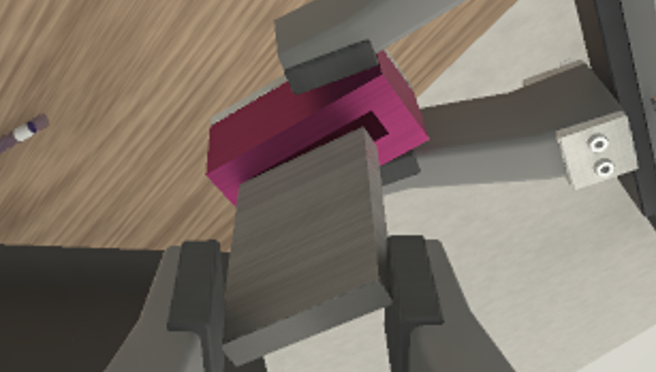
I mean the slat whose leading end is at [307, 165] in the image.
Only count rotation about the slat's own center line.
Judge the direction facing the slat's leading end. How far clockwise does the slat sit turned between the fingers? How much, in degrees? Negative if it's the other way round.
29
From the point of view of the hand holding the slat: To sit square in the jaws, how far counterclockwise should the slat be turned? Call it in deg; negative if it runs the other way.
-29
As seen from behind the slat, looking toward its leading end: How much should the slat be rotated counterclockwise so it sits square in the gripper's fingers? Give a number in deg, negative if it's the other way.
-29
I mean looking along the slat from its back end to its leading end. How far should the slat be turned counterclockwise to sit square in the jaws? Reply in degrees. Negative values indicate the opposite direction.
-29
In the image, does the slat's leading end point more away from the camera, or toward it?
away
